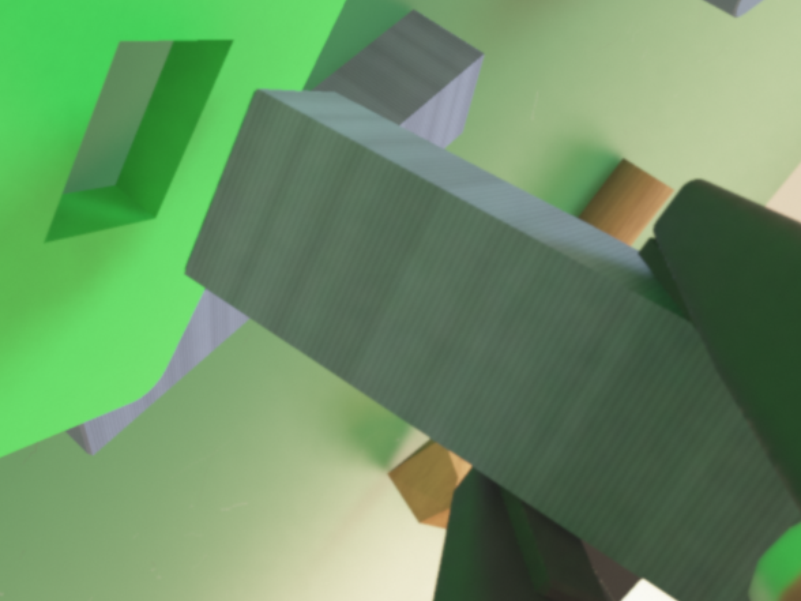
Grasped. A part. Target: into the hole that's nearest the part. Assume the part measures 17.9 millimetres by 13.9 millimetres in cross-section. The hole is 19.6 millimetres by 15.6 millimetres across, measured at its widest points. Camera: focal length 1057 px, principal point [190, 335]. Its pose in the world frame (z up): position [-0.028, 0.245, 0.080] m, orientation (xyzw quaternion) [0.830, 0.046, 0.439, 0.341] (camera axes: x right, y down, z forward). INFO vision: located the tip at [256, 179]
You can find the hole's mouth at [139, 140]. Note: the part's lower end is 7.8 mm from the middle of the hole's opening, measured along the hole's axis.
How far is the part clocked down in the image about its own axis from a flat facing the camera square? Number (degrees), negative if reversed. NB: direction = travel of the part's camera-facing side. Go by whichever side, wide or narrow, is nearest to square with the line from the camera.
17

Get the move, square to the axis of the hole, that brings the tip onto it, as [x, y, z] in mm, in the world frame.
[-8.6, 0.1, 0.0]

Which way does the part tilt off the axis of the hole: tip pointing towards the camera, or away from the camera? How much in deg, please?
2° away

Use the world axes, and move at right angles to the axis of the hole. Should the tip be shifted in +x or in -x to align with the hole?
-x

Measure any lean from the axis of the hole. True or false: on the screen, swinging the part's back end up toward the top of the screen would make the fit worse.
True

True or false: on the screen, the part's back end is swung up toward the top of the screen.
True

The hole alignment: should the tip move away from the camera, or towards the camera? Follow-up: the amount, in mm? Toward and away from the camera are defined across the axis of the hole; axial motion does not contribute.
7.8 mm towards

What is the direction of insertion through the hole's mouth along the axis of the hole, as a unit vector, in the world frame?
[0.00, 0.00, -1.00]

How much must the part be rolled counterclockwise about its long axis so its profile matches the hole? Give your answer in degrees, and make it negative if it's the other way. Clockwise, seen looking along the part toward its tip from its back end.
5

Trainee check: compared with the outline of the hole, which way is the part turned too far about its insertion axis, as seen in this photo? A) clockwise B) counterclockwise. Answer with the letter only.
A

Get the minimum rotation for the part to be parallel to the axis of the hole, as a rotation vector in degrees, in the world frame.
[6, -1, 0]

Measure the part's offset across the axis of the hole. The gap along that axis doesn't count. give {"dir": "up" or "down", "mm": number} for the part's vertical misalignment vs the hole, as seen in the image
{"dir": "up", "mm": 3.7}

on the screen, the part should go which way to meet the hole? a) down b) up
a
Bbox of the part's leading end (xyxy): [185, 91, 326, 266]
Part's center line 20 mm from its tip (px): [439, 286]
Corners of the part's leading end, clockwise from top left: [253, 91], [326, 95], [259, 252], [185, 266]
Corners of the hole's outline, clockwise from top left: [119, 41], [234, 39], [155, 218], [43, 243]
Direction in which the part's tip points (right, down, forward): [-0.74, -0.52, 0.43]
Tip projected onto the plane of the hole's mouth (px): [197, 134]
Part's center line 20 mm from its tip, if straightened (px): [426, 308]
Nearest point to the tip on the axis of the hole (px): [201, 189]
